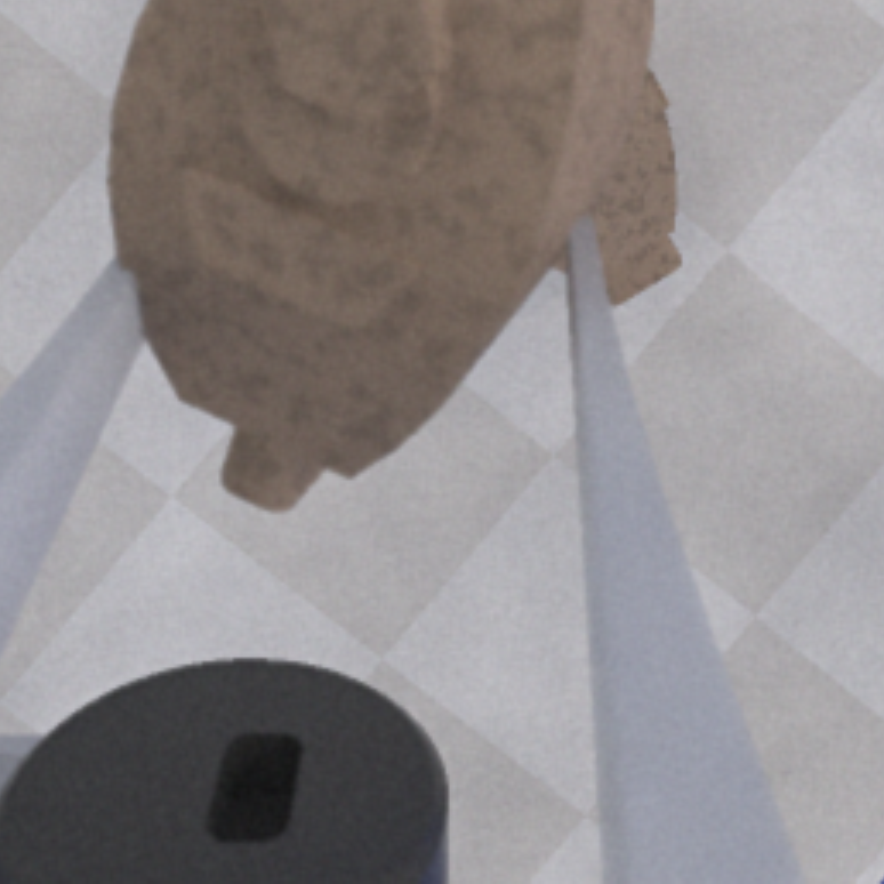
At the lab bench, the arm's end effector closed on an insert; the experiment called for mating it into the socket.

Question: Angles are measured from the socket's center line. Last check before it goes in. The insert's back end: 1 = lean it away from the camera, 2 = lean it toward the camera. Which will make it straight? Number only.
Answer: 1
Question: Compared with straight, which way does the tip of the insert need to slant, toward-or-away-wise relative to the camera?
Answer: Toward the camera
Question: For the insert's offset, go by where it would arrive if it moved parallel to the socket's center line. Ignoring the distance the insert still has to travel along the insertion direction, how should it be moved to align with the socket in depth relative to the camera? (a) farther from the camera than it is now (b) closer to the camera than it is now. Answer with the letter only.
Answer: b
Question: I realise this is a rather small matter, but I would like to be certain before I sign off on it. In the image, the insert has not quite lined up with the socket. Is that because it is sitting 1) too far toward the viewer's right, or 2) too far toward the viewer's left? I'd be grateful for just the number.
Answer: 1
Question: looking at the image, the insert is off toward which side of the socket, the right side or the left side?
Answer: the right side
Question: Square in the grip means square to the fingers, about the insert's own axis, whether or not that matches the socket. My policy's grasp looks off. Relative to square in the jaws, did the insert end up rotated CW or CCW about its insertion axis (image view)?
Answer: CW
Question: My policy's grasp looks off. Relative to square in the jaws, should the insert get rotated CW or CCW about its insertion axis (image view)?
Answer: CCW
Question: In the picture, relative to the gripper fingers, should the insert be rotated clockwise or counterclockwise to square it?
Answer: It should be rotated counterclockwise.
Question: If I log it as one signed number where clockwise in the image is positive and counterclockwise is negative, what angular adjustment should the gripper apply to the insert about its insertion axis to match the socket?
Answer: -16°
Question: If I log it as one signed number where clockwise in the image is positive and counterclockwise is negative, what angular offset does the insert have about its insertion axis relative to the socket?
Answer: 16°
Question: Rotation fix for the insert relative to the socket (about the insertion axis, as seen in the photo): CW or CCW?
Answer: CCW
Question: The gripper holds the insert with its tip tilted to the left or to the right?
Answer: The tip is tilted to the left.
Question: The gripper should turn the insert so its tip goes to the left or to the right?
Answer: So the tip goes to the right.
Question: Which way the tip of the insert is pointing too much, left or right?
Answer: It points too much to the left.
